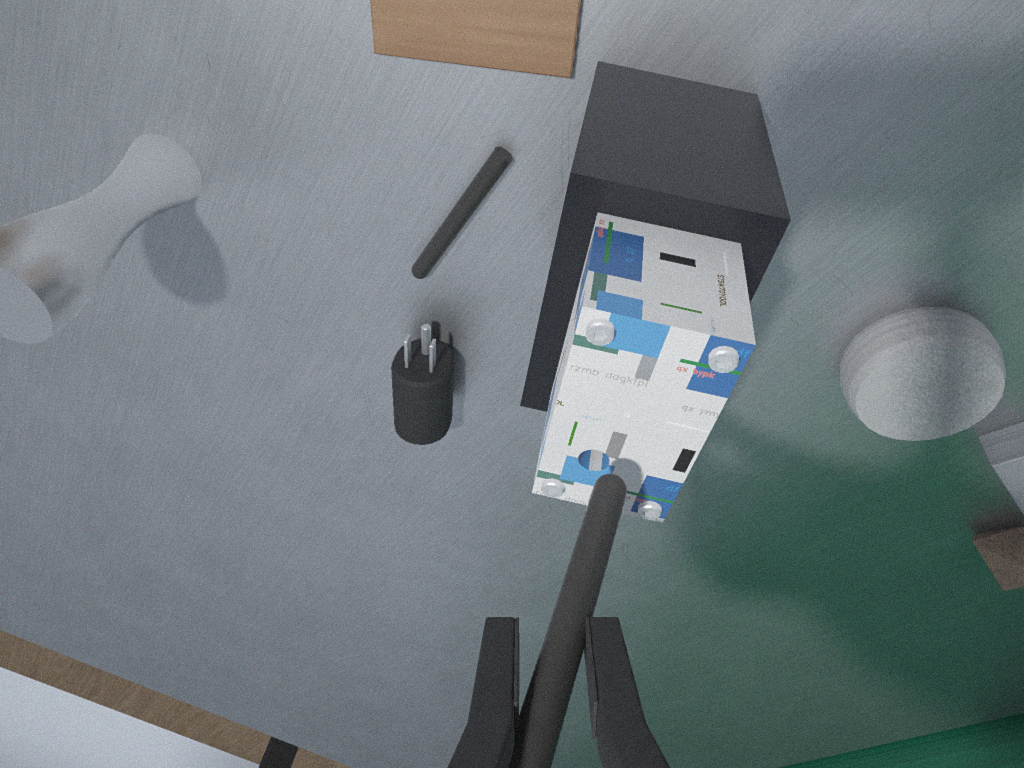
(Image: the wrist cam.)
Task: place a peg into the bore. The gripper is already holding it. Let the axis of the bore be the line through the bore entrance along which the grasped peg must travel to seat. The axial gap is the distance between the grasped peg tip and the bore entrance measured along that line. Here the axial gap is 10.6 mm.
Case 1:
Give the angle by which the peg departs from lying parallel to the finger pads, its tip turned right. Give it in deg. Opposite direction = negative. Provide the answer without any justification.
19
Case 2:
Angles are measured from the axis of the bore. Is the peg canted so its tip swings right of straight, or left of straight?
Right
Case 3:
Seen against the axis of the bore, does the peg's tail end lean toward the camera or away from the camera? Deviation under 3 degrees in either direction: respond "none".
none
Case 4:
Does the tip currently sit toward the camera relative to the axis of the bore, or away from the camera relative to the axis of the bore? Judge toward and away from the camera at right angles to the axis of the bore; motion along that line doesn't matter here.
Toward
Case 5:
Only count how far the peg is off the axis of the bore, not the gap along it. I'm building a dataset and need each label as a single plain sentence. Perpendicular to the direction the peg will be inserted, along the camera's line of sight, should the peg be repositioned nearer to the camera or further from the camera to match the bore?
It should be repositioned further from the camera.
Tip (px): (614, 477)
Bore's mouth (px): (593, 460)
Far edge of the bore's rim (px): (593, 470)
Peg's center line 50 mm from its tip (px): (560, 654)
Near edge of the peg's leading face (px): (614, 473)
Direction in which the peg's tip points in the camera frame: [0.33, -0.65, 0.69]
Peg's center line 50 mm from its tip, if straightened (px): (599, 663)
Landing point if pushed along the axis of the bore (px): (616, 447)
